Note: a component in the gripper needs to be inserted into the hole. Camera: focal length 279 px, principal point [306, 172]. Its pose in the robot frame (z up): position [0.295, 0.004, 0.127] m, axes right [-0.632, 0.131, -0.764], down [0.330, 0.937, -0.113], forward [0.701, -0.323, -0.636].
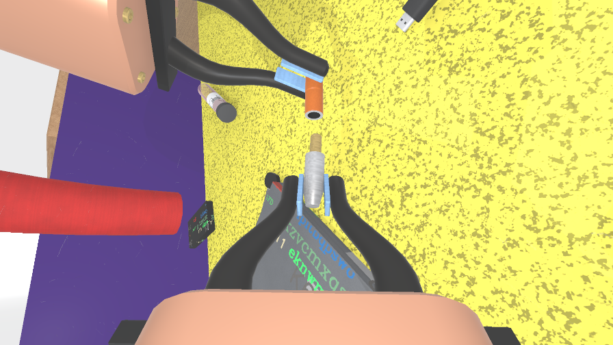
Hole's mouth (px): [313, 115]
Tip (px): [316, 135]
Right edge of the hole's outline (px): [320, 115]
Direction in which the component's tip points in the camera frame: [0.06, -0.93, 0.37]
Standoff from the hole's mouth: 7.5 mm
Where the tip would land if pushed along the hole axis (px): [316, 121]
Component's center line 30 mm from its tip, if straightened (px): [316, 194]
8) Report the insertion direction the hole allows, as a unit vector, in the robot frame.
[-0.09, -0.99, -0.12]
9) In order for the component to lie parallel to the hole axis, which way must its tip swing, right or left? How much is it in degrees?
Left, 3°
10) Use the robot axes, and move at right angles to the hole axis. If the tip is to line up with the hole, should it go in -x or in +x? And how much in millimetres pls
-x, 3.8 mm
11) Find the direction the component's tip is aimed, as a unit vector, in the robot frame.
[-0.08, -0.98, -0.18]
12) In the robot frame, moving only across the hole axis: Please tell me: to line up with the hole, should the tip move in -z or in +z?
+z
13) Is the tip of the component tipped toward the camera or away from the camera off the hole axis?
Away
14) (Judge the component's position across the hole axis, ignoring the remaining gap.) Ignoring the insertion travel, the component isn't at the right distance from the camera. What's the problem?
It's too far from the camera.
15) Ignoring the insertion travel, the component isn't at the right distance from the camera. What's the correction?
Bring it closer to the camera.
